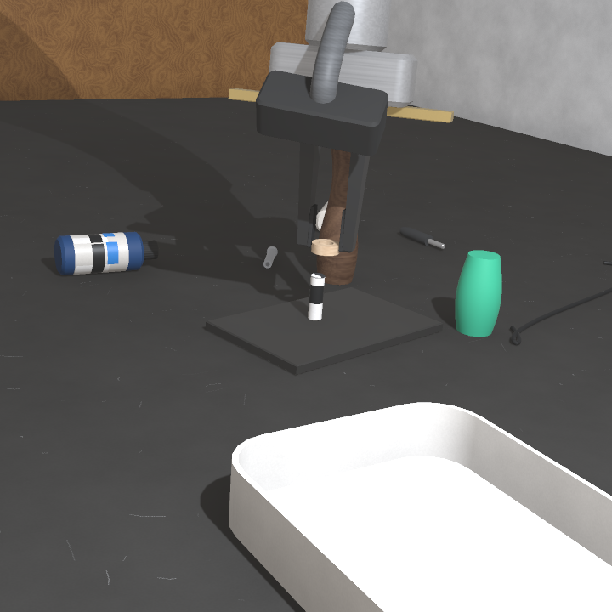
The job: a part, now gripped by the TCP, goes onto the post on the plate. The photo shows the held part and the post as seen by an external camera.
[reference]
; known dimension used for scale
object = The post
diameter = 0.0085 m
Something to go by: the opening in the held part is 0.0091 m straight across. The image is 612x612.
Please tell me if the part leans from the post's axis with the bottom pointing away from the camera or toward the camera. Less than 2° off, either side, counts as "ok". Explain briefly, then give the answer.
If it were straight, the part would be seen about 74° from end-on
It's seen about 74° from end-on
Its upper end leans 74 - 74 = 0°
So: ok
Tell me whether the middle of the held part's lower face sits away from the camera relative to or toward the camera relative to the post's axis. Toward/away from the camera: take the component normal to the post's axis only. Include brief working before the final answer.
Bottom at (325, 252), post at (318, 274)
Gap along the axis ≈ 12.1 mm
Pushed straight on, it lands at (323, 271)
Its miss has a component of 4.0 px away from the camera
Scale that way ≈ 0.49 px/mm
Offset = 4.0 / 0.49 = 8.2 mm
So: away
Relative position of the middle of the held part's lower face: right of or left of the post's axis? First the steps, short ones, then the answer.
Bottom at (325, 252), post at (318, 274)
Gap along the axis ≈ 12.1 mm
Pushed straight on, it lands at (323, 271)
Its miss has a component of 5.5 px right
Scale that way ≈ 1.64 px/mm
Offset = 5.5 / 1.64 = 3.4 mm
So: right
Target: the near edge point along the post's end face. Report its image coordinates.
(317, 276)
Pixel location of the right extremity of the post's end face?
(324, 275)
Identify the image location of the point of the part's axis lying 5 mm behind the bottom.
(326, 244)
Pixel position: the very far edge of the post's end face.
(318, 272)
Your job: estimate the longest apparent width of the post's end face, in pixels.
12
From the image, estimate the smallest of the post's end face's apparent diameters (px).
4
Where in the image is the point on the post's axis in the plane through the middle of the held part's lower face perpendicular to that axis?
(319, 255)
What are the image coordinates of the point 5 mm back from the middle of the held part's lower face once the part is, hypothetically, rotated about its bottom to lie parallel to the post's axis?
(326, 244)
